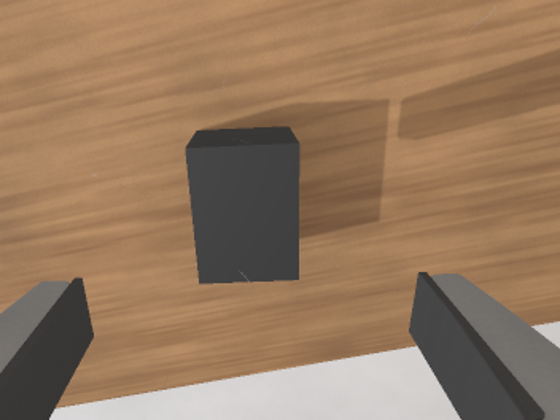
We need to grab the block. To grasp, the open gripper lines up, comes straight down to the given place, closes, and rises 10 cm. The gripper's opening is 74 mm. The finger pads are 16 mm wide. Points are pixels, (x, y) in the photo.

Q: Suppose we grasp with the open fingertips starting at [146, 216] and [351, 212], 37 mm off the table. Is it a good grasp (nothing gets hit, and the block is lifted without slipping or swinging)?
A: No.
